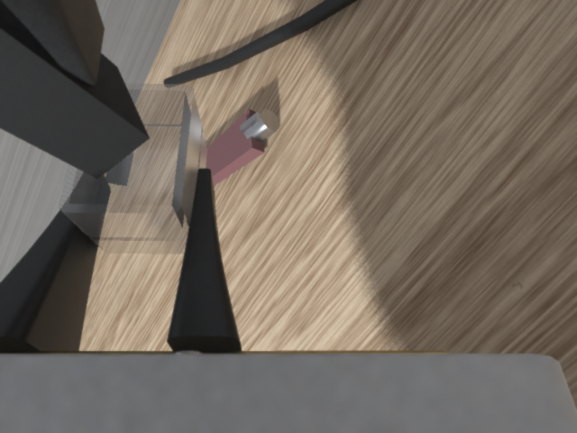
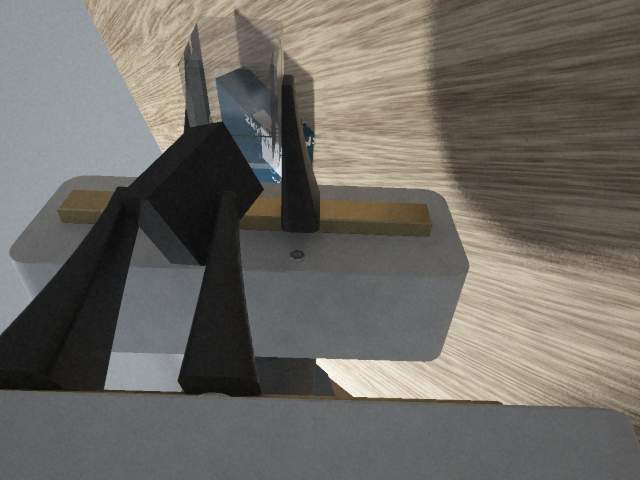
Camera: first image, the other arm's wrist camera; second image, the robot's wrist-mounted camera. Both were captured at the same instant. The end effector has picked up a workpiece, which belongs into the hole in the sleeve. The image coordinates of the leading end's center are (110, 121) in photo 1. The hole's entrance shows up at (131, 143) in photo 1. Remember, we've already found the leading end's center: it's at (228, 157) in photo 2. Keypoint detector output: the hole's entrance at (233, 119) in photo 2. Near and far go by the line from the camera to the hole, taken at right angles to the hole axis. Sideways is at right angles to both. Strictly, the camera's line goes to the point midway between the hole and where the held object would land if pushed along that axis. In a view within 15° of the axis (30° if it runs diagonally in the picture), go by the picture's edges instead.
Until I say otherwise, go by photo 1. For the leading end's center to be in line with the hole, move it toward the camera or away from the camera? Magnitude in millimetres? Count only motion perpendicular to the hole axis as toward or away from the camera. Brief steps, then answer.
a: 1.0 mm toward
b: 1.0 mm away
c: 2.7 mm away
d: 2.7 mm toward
Photo 1: leading end at (110, 121), hole at (131, 143)
Photo 2: leading end at (228, 157), hole at (233, 119)
Let g be the gap along the axis, d the offset away from photo 1's camera, and s the offset to the right in photo 1
s ≈ -1.5 mm
In photo 1 it looks 4.8 mm out along the axis: 0.61 g + 0.79 d + 0.01 s = 4.8
In photo 2 it looks 9.0 mm out along the axis: 0.58 g - 0.56 d - 0.59 s = 9.0
Solving: g = 11.4 mm, d = -2.7 mm
Answer: c
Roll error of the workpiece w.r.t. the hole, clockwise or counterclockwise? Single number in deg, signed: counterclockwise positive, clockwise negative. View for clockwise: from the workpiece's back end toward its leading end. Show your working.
Across its leading end, its midline runs from (88, 139) to (132, 103)
Matched to the hole, that would run from (88, 128) to (133, 114)
So it's rolled about 28° counterclockwise
Answer: 28
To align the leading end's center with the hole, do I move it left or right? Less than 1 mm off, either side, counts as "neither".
Right
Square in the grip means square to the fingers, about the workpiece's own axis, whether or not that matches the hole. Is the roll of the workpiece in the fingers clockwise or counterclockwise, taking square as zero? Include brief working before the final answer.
Across its leading end, its midline runs from (88, 139) to (132, 103)
Square in the fingers, that would run from (88, 127) to (133, 115)
So it's rolled about 29° counterclockwise
Answer: Counterclockwise
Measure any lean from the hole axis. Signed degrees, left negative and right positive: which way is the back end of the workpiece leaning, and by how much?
-23°
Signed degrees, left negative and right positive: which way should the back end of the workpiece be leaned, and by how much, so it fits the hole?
+23°
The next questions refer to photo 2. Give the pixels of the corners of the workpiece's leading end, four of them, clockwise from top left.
(193, 127), (223, 122), (262, 186), (233, 188)
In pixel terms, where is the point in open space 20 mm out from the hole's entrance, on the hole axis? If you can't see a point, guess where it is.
(221, 170)
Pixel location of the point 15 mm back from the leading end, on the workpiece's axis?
(192, 197)
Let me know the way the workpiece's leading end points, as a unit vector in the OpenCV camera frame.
[0.43, -0.70, 0.57]
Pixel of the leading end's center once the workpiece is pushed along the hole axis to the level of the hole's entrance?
(234, 130)
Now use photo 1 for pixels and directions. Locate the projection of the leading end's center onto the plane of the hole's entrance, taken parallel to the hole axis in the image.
(129, 156)
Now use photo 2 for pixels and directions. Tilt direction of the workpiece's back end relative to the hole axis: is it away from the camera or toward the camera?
Away
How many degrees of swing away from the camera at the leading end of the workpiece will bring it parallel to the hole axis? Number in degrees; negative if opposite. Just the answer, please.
11
